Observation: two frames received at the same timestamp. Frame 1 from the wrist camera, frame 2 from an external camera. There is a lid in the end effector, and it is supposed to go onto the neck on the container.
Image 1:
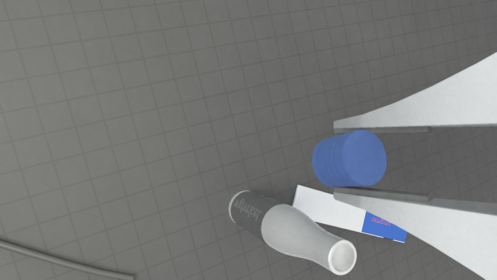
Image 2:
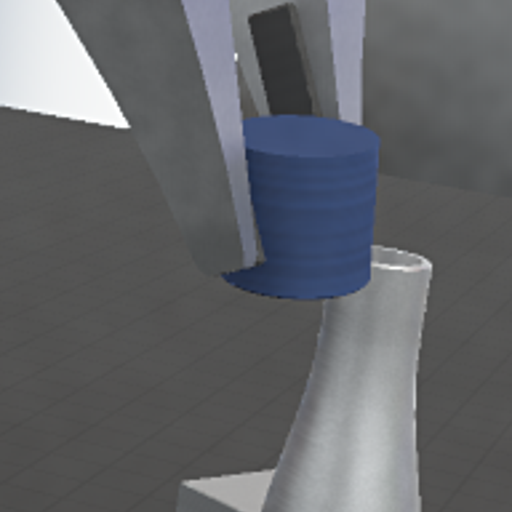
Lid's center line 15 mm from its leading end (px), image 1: (363, 157)
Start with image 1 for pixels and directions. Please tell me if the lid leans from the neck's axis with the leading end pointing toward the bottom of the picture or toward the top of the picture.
Down
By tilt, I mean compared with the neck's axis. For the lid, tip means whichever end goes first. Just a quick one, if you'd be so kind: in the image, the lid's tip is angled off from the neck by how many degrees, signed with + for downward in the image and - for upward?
+8.6°
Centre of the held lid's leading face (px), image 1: (332, 162)
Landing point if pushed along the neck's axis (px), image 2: (289, 299)
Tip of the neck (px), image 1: (343, 257)
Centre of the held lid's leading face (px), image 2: (293, 274)
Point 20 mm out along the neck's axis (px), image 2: (407, 96)
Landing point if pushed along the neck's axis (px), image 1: (327, 161)
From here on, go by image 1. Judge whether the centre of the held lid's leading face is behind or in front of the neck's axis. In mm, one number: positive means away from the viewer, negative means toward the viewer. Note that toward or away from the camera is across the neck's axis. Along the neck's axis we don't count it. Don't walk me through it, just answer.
-17.5
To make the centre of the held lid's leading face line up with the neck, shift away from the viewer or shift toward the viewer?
Away
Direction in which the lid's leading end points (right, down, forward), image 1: [-0.39, 0.15, 0.91]
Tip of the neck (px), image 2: (382, 256)
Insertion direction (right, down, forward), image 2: [-0.12, 0.98, 0.18]
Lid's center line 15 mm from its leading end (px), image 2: (301, 142)
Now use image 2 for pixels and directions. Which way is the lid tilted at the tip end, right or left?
Right
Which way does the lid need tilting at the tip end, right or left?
Left
